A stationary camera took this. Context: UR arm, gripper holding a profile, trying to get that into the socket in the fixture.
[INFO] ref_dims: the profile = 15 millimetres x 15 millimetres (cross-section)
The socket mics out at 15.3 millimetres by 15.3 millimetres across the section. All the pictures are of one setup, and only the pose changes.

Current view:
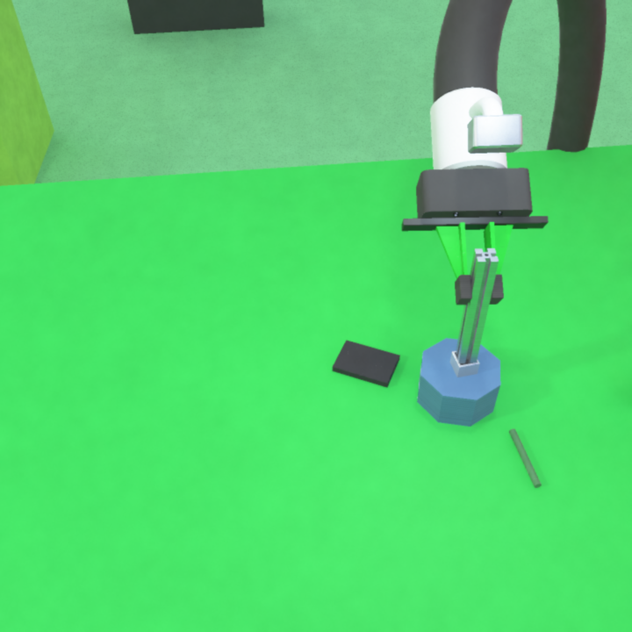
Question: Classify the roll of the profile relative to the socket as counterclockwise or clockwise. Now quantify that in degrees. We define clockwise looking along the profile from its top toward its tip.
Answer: clockwise, 12°
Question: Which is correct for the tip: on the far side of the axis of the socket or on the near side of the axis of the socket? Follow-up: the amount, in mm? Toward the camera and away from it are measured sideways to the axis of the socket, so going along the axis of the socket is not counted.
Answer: far side, 0.1 mm
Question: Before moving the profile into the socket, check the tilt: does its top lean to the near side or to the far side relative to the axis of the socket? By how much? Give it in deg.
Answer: 0°
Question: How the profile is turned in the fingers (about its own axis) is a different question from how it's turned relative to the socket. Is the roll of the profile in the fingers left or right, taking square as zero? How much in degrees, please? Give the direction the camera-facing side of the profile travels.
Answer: 0°
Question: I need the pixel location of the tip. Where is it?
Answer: (466, 356)
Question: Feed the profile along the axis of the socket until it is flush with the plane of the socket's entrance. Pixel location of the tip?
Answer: (465, 357)

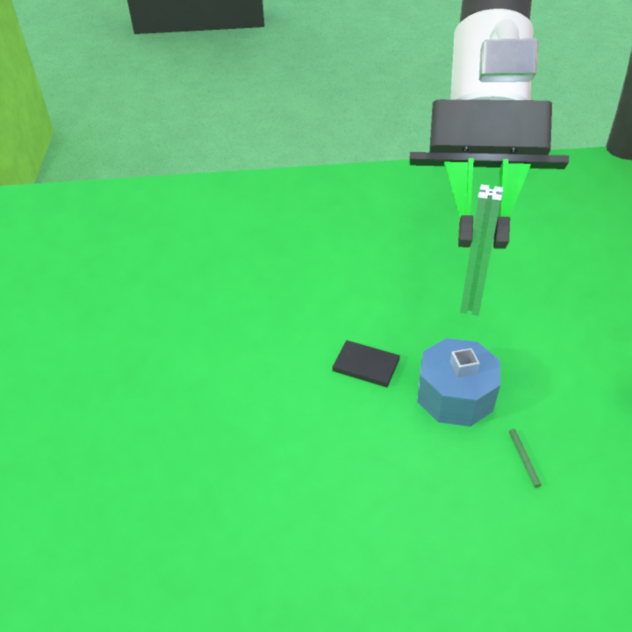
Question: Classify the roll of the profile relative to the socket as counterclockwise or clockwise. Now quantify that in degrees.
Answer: clockwise, 29°
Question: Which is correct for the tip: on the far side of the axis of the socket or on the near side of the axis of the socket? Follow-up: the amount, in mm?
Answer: far side, 6.0 mm
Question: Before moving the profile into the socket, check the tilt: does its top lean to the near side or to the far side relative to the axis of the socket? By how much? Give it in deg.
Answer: near side, 1°
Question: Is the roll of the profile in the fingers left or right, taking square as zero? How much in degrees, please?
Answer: left, 8°
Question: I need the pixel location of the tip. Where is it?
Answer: (470, 308)
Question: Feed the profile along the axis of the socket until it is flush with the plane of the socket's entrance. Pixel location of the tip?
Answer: (461, 351)

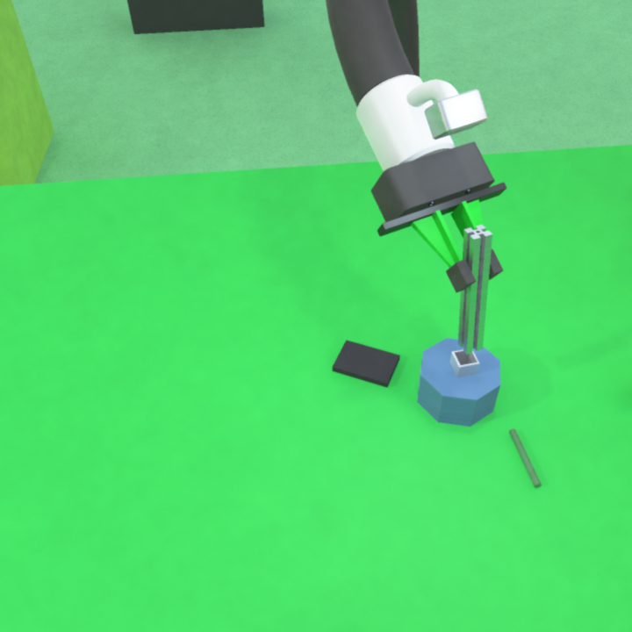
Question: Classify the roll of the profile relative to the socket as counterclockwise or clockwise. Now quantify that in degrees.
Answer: counterclockwise, 7°
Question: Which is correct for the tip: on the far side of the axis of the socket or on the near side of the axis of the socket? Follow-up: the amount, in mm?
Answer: near side, 1.9 mm
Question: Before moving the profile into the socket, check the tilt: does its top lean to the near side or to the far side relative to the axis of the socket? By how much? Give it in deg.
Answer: far side, 5°
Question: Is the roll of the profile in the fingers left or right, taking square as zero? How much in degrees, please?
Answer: left, 8°
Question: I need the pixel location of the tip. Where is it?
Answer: (470, 346)
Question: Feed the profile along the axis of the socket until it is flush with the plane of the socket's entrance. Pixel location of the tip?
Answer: (467, 359)

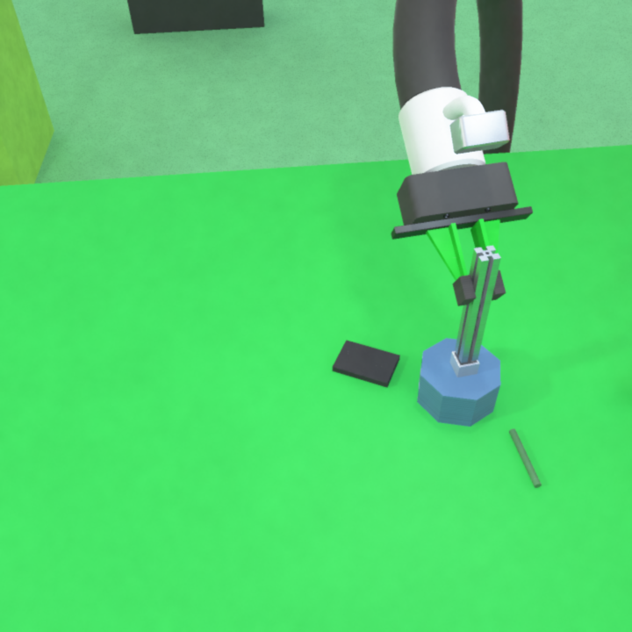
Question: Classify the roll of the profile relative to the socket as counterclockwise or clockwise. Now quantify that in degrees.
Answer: 0°
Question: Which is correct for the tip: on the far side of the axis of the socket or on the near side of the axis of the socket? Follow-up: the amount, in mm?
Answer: 0.0 mm
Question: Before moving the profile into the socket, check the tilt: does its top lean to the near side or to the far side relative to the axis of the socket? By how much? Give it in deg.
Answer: 0°
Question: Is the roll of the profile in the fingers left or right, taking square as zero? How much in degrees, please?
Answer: 0°
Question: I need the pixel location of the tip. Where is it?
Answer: (466, 355)
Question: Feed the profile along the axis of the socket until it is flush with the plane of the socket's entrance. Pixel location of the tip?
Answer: (465, 357)

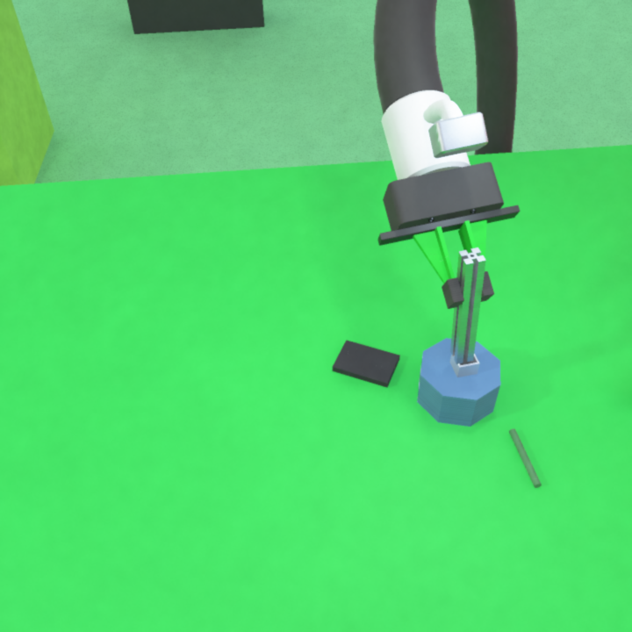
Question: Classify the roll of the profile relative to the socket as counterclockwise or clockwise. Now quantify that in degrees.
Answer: 0°
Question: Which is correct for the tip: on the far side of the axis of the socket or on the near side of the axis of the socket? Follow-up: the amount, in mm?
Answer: near side, 1.6 mm
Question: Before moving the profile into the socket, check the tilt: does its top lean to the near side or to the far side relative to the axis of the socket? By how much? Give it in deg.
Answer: near side, 2°
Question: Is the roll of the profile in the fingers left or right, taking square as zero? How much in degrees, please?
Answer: 0°
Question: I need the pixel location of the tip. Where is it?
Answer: (461, 356)
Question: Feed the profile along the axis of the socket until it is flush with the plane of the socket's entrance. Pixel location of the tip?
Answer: (461, 357)

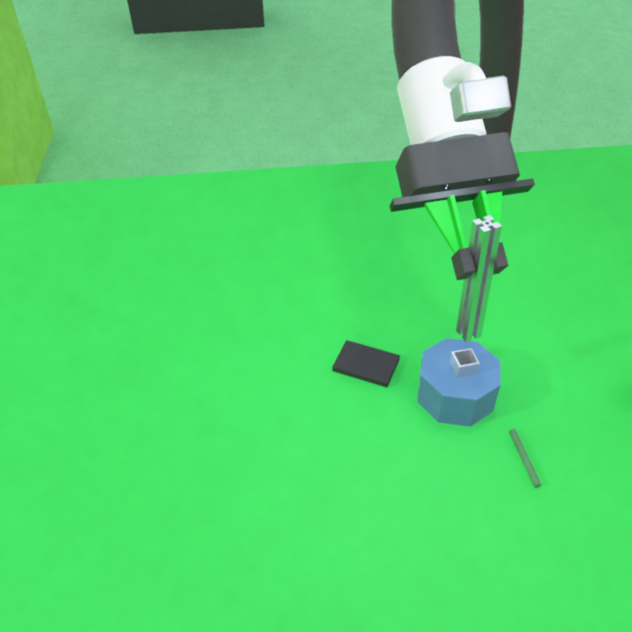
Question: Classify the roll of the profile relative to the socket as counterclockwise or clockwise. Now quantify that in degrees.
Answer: counterclockwise, 11°
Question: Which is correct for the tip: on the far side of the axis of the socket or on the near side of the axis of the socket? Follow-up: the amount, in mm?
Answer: far side, 3.0 mm
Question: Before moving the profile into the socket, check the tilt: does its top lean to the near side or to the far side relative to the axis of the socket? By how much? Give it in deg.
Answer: far side, 1°
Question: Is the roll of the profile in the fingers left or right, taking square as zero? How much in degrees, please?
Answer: right, 11°
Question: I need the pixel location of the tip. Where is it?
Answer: (468, 333)
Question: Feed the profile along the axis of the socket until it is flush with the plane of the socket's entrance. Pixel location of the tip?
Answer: (464, 354)

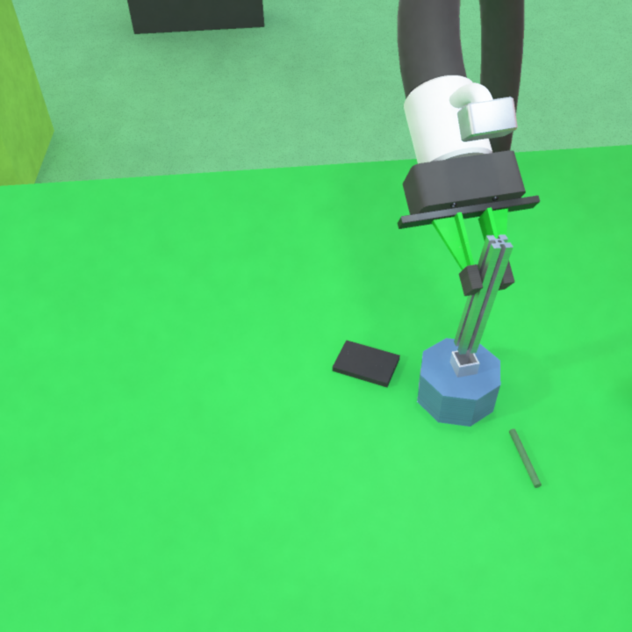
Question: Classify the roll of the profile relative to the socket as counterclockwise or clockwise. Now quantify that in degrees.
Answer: clockwise, 1°
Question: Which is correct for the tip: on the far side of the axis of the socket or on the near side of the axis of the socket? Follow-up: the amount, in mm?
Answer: far side, 0.3 mm
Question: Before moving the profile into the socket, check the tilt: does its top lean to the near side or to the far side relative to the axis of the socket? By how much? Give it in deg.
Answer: far side, 3°
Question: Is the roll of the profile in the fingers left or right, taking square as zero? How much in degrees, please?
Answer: left, 2°
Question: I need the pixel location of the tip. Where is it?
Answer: (464, 347)
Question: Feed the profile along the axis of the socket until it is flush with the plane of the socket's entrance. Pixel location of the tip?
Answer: (463, 356)

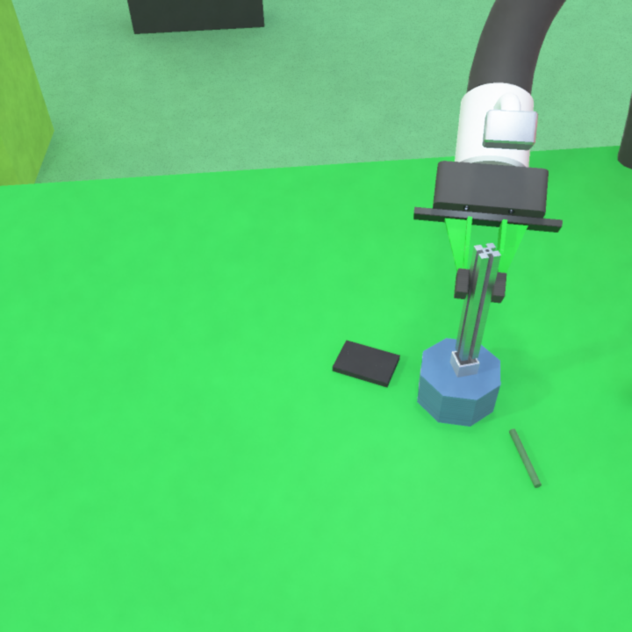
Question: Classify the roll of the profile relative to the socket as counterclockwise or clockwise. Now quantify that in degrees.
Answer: 0°
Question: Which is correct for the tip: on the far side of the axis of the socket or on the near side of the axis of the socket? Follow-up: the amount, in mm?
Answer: far side, 0.1 mm
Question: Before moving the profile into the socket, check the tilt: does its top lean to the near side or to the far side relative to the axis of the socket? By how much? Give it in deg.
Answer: 0°
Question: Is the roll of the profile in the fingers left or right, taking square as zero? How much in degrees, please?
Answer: right, 23°
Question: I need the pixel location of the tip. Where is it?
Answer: (466, 353)
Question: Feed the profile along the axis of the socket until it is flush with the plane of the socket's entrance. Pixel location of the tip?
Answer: (465, 357)
